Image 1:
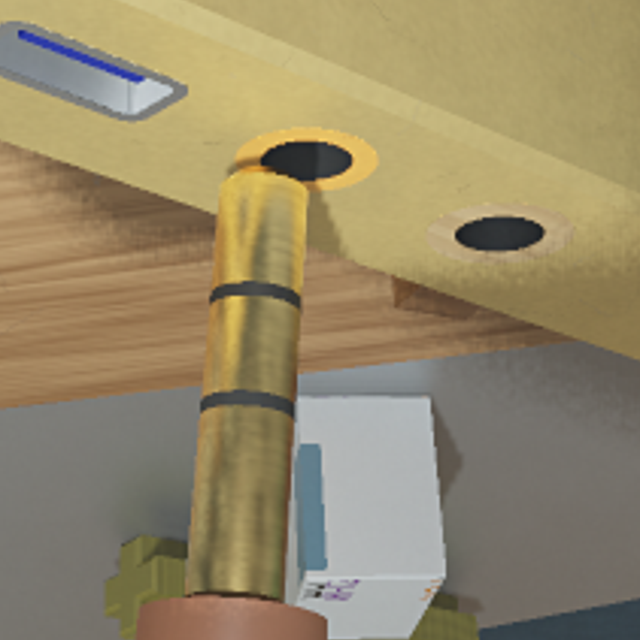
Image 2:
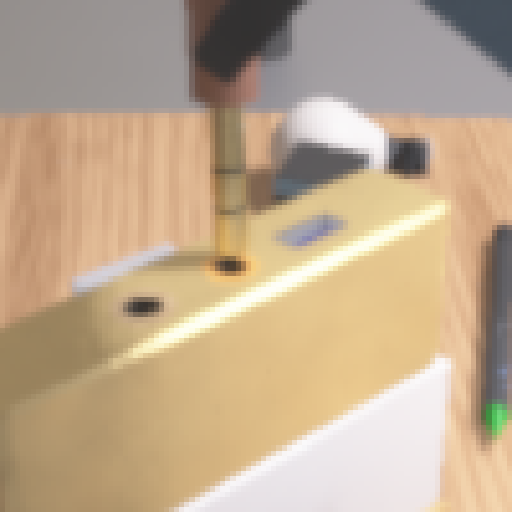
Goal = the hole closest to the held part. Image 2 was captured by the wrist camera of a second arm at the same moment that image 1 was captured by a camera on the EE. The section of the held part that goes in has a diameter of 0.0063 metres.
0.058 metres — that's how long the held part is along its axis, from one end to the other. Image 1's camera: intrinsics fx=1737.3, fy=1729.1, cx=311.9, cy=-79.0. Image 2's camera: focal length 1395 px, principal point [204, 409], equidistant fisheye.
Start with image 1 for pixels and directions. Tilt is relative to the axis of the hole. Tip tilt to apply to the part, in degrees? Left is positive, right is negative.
+3°
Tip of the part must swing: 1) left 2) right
1
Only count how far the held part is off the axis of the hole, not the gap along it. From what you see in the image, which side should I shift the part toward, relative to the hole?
The right
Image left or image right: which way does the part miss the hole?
Image left
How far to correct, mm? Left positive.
-3 mm
